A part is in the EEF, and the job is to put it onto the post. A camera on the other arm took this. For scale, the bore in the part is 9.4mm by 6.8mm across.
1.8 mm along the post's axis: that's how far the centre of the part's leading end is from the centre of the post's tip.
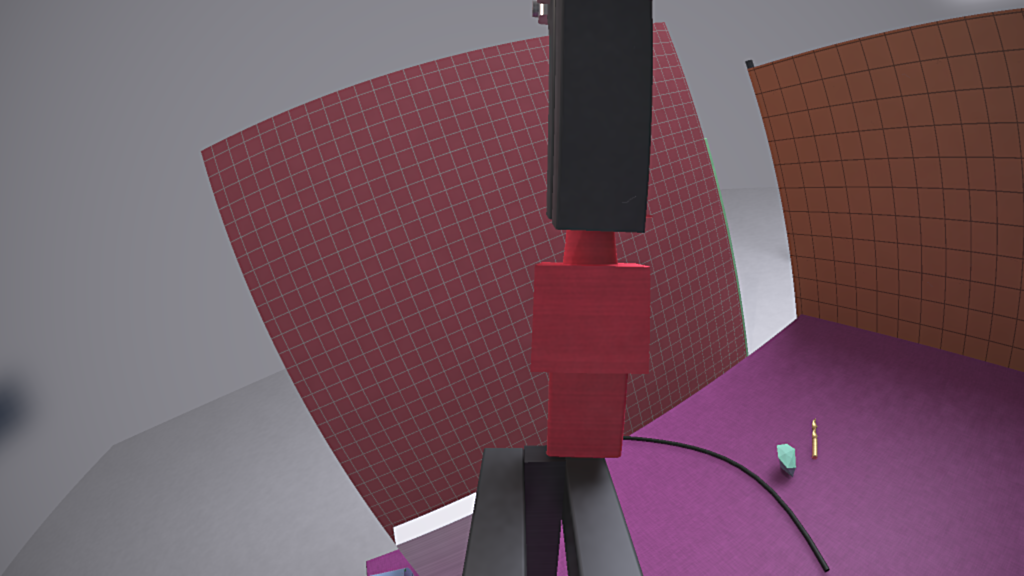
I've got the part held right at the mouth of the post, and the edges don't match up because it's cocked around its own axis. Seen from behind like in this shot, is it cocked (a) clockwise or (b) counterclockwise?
a
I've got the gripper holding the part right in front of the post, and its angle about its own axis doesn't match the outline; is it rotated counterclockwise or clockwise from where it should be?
It's rotated 7° clockwise from where it should be.
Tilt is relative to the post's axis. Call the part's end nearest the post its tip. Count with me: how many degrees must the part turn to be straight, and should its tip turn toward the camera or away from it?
10 degrees, away from the camera.
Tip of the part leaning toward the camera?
Yes
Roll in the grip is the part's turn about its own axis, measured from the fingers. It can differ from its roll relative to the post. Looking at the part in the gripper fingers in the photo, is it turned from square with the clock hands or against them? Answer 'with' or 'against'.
with
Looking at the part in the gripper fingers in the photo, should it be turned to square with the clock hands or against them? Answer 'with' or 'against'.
against
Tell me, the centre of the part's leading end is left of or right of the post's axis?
Right
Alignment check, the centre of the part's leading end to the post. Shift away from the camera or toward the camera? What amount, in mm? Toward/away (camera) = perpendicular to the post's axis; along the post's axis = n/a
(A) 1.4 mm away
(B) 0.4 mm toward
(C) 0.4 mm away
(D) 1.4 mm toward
D
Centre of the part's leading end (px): (583, 444)
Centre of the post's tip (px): (544, 453)
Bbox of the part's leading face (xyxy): [546, 431, 621, 458]
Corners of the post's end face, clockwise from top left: (524, 445), (563, 444), (565, 461), (524, 462)
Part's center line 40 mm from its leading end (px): (590, 257)
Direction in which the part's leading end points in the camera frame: [0.00, 1.00, 0.09]
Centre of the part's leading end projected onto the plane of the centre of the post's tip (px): (582, 451)
